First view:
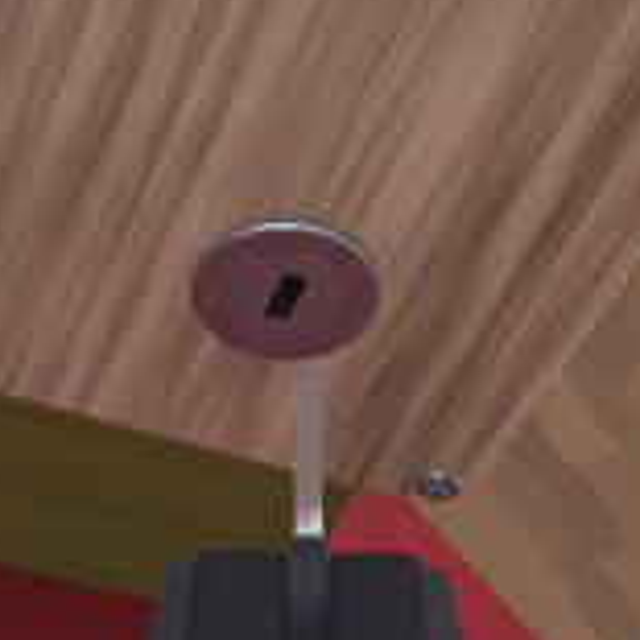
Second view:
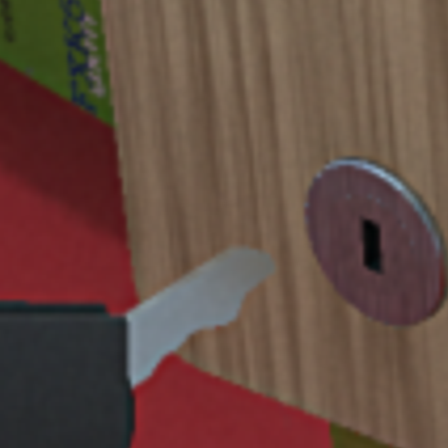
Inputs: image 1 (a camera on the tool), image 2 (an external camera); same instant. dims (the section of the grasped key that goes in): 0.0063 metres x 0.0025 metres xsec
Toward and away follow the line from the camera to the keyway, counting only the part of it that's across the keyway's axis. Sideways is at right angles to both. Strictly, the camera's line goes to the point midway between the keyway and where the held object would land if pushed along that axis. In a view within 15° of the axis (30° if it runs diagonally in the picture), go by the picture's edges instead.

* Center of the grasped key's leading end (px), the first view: [310, 378]
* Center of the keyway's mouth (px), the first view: [285, 297]
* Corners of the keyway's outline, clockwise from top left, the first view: [284, 272], [309, 279], [286, 320], [262, 314]
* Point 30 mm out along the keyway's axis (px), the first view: [280, 518]
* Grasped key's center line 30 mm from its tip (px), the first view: [306, 621]
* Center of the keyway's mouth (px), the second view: [372, 245]
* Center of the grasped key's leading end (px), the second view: [265, 262]
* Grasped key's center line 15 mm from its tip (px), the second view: [169, 325]
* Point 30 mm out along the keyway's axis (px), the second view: [186, 368]
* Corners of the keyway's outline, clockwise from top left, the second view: [360, 216], [379, 223], [383, 275], [364, 268]
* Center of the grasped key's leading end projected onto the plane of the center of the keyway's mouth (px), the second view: [369, 194]
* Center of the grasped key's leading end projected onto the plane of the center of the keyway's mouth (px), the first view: [312, 255]

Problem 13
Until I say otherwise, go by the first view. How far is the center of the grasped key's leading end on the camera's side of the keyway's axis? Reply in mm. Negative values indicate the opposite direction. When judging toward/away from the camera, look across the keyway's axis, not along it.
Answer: +6.0

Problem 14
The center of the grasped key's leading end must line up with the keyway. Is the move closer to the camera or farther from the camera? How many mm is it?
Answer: Farther, 6.0 mm

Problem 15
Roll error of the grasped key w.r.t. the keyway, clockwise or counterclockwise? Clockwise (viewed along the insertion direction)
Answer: Counterclockwise

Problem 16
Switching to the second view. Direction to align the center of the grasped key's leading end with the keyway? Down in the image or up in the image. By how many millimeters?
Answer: Down, 4.8 mm

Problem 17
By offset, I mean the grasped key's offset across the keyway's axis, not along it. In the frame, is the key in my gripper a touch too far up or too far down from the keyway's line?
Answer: up
